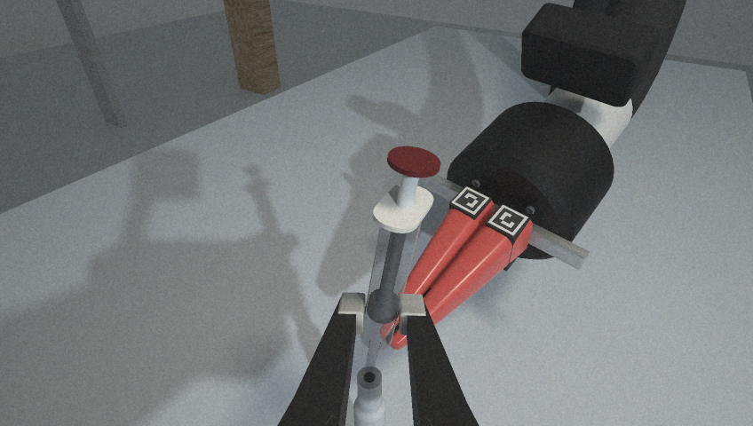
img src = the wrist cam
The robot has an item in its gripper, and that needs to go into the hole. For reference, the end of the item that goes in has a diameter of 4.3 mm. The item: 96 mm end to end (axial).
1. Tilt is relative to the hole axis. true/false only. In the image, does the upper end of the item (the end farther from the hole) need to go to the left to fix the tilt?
true
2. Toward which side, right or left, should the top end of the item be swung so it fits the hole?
left
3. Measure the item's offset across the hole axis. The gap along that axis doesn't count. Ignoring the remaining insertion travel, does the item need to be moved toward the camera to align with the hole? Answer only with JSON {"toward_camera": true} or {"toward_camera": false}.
{"toward_camera": true}
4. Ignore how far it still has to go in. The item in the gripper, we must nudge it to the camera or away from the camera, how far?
To the camera, 1.9 mm.
